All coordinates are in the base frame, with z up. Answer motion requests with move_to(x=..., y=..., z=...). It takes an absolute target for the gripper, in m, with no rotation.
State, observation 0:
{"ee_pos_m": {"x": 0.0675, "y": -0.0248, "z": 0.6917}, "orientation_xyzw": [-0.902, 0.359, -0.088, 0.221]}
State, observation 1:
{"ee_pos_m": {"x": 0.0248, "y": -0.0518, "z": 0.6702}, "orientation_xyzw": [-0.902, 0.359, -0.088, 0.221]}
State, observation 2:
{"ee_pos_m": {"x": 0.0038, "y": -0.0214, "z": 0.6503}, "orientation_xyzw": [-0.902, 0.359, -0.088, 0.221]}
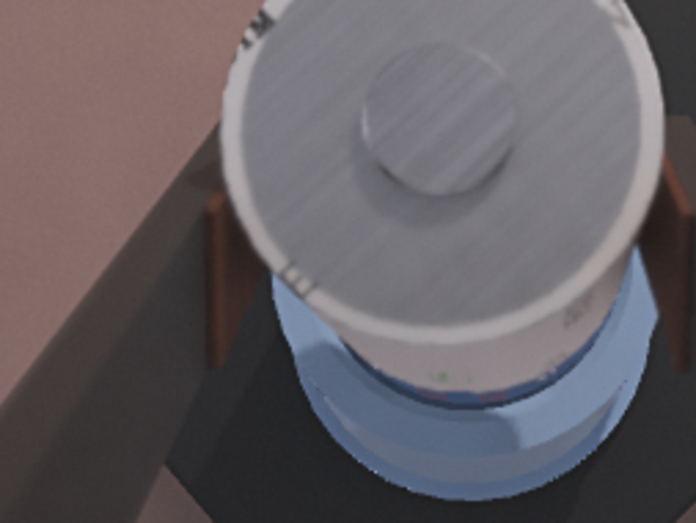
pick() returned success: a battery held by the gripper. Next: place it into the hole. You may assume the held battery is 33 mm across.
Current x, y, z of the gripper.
{"x": 0.0038, "y": -0.0214, "z": 0.6503}
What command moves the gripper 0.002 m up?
move_to(x=0.0038, y=-0.0214, z=0.6523)
